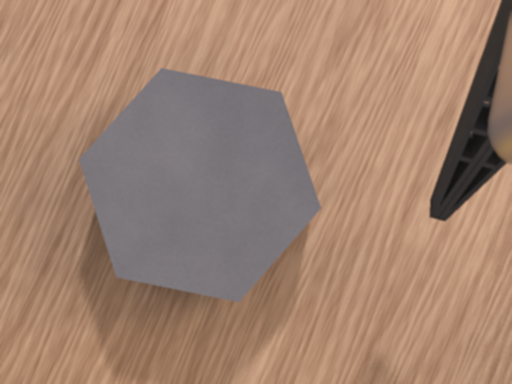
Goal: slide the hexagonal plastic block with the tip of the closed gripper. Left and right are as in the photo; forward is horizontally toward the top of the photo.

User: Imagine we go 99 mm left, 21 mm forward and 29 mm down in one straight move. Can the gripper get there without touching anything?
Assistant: No
